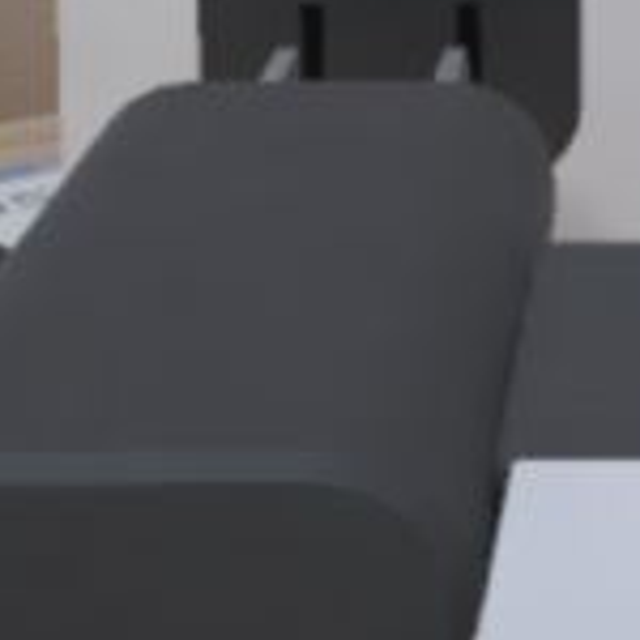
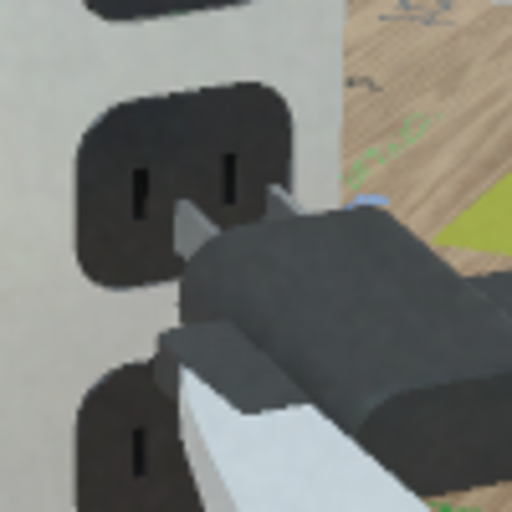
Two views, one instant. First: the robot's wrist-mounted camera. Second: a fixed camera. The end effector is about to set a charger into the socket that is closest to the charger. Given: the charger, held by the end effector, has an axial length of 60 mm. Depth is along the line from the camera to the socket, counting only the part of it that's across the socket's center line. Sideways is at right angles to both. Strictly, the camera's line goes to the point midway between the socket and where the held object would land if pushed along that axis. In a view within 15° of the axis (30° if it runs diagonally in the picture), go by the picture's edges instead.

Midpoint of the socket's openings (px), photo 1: (390, 44)
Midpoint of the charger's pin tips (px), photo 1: (374, 86)
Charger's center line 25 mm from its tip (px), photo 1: (301, 245)
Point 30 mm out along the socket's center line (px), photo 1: (315, 163)
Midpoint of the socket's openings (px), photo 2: (185, 187)
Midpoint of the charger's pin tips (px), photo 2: (224, 214)
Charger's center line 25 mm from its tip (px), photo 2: (318, 301)
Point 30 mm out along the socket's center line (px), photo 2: (300, 260)
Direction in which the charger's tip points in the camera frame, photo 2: [-0.43, -0.52, 0.74]
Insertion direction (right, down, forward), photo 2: [-0.44, -0.41, 0.80]
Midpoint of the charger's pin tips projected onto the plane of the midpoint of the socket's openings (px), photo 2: (187, 191)
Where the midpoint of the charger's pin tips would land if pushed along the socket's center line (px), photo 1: (395, 52)

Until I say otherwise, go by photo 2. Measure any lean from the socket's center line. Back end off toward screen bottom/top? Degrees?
Toward screen bottom, 6°

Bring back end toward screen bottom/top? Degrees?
Toward screen top, 6°

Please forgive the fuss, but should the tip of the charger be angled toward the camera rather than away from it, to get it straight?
No

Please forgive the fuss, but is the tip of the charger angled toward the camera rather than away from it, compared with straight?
Yes

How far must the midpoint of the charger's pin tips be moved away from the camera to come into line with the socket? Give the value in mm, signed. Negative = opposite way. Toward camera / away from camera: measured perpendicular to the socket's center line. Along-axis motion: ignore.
-0.7

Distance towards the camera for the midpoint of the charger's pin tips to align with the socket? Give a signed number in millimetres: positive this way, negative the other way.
0.7
